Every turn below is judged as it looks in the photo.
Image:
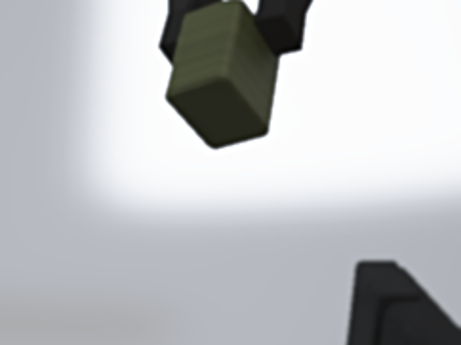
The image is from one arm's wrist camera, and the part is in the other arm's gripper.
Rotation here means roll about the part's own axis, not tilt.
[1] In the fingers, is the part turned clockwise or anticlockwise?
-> anticlockwise
